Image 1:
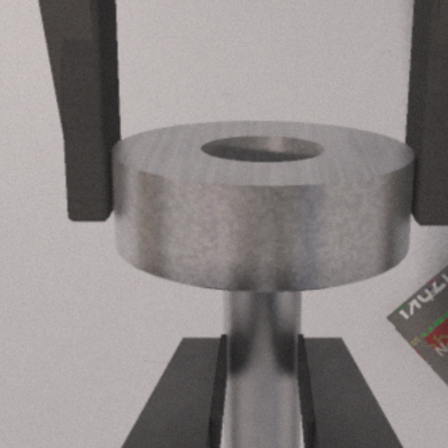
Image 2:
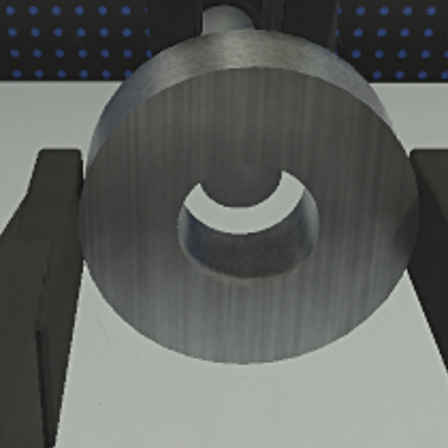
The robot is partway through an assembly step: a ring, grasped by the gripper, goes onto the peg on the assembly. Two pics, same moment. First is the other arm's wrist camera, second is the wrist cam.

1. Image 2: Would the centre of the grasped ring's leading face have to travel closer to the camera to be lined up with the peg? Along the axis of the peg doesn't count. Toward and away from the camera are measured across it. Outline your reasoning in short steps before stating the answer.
Image 2: leading end at (241,177), peg at (240,173)
Image 1: leading end at (262,241), peg at (262,256)
Let g be the gap along the axis, d the offset away from image 2's camera, and s the offset to the right in image 2
s ≈ 0.1 mm
In image 2 it looks 0.6 mm out along the axis: 0.52 g + 0.85 d = 0.6
In image 1 it looks 1.9 mm out along the axis: 0.97 g + 0.24 d - 0.03 s = 1.9
Solving: g = 2.1 mm, d = -0.6 mm
=> no

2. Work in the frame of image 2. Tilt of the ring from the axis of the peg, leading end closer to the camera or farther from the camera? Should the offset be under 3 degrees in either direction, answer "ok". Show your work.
Leading end at (241,177)
10 mm back along its center line: (246,215)
If it were straight, that would be at (247,221)
The difference has a component of 5.9 px closer to the camera
At about 6.99 px/mm, that's 5.9 / 6.99 = 0.8 mm
Its tail end leans asin(0.8 / 10) = 5° that way, so its leading end points farther from the camera
=> farther
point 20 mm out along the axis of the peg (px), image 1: (262,108)
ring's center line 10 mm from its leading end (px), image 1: (262,169)
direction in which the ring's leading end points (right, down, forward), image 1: [-0.01, 0.95, 0.31]
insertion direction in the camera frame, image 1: [0.00, 0.97, 0.23]
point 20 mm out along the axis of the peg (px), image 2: (252,265)
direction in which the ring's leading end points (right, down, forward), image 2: [0.00, -0.48, 0.88]
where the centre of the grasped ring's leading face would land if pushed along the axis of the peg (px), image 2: (240,169)
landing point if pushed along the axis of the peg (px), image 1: (262,257)
